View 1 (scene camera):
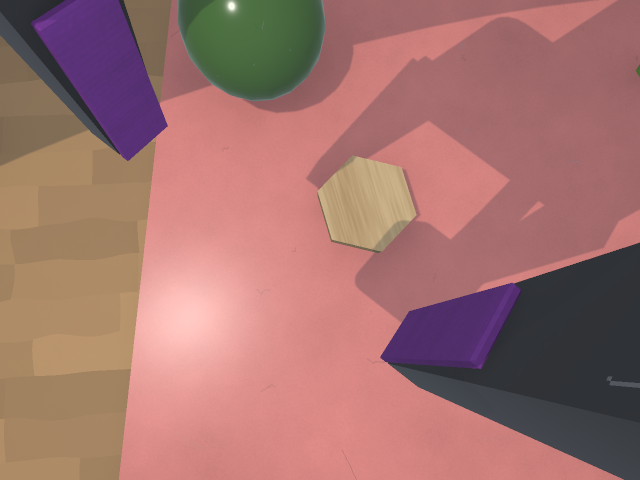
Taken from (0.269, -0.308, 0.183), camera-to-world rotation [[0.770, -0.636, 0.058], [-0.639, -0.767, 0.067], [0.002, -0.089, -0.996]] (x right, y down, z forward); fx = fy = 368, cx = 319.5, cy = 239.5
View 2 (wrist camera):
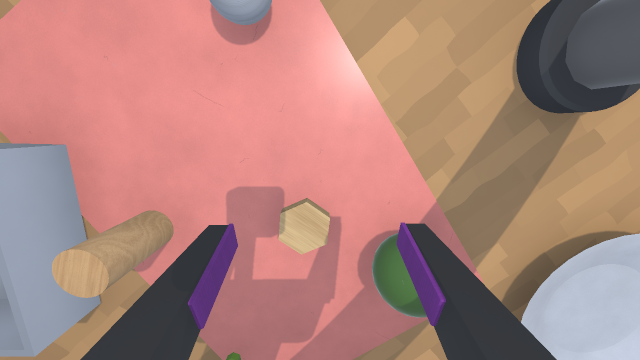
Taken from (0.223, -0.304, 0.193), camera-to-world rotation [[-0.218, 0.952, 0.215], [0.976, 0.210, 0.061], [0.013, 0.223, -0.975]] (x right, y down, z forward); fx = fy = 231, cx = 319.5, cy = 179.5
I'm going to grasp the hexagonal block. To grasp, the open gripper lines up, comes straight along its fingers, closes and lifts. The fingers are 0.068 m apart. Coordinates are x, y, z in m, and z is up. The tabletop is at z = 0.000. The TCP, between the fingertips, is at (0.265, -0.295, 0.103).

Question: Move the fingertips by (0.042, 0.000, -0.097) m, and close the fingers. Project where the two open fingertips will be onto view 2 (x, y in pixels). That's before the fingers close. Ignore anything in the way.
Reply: (266, 227) and (345, 227)

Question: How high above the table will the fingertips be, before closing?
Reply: 0.007 m

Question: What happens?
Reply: It's held firmly, and lifts cleanly.
